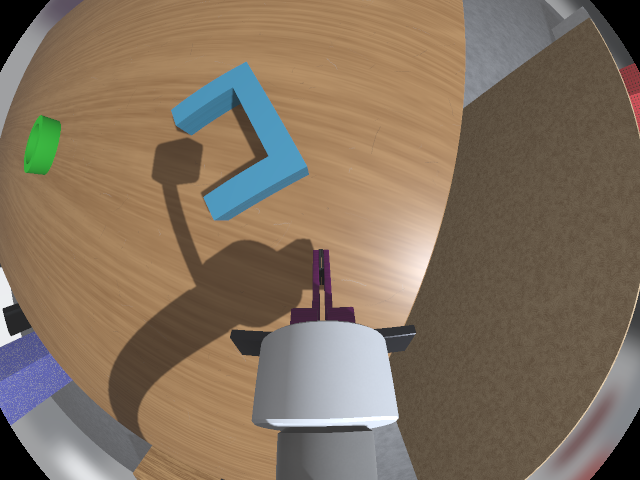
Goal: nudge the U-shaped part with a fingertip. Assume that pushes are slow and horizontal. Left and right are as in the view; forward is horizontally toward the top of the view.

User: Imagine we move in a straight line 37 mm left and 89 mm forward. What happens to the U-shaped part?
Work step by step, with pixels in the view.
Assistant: The push goes from [321, 257] to [273, 141].
In the view, it goes mostly up.
The center of mass is at [243, 131].
The push's line passes right of the center of mass.
Pushing up, right of the center of mass, turns it counterclockwise.
Answer: It slides, and turns counterclockwise by about 10° (seen from above).
